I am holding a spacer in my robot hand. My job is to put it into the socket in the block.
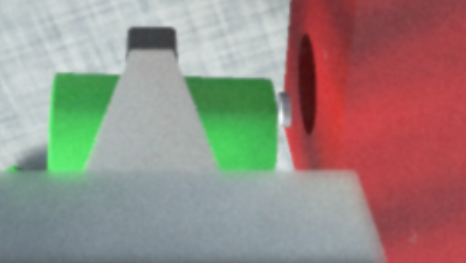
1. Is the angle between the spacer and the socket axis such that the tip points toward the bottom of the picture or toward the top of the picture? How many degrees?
down, 1 degree

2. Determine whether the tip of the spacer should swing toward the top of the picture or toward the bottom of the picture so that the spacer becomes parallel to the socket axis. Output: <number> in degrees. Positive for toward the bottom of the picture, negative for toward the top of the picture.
-1

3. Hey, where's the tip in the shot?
[268, 129]

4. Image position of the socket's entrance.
[307, 83]

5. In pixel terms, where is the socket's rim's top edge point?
[305, 33]

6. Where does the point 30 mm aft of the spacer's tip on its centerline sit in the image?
[63, 123]

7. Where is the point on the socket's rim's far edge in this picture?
[298, 84]

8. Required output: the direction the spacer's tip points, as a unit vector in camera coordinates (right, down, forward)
[1.00, 0.03, 0.03]

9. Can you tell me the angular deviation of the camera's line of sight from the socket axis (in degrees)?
79 degrees

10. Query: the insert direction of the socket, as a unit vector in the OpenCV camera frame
[1.00, 0.00, 0.00]

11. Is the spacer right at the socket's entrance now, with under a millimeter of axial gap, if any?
no

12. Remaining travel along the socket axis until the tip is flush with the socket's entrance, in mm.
5.8 mm

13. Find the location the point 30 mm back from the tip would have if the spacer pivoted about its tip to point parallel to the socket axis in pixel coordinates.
[64, 129]

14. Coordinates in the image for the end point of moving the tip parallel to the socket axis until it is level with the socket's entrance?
[308, 129]
